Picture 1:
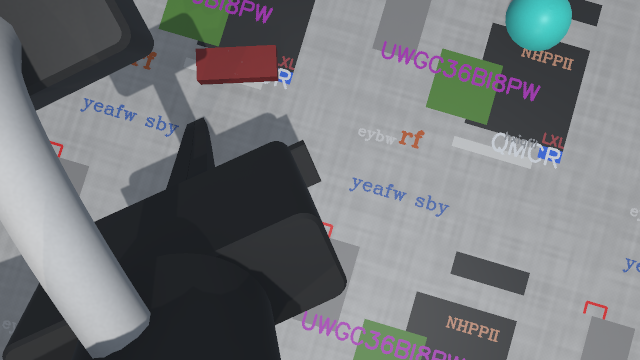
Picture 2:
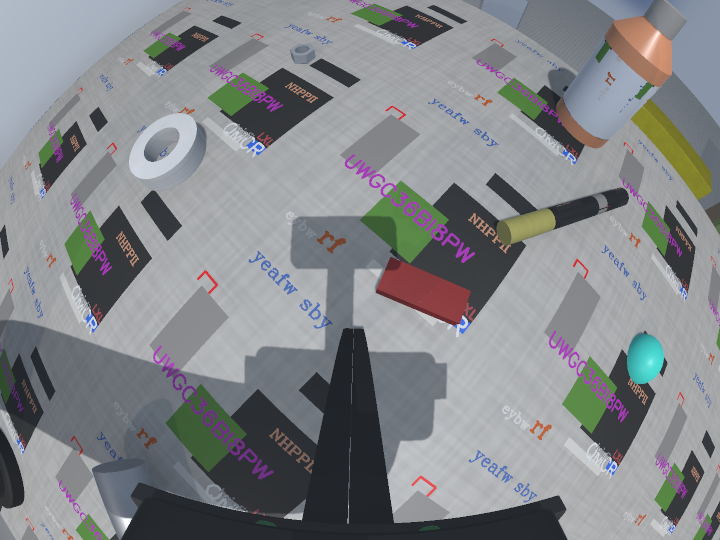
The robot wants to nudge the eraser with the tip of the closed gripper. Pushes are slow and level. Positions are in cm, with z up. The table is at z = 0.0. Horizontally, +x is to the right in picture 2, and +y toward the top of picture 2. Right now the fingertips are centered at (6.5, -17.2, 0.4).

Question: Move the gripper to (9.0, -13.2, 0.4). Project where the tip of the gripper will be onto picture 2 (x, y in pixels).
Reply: (397, 262)

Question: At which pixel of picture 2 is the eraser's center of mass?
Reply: (423, 292)

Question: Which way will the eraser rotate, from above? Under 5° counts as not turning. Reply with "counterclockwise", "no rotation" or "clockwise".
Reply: clockwise
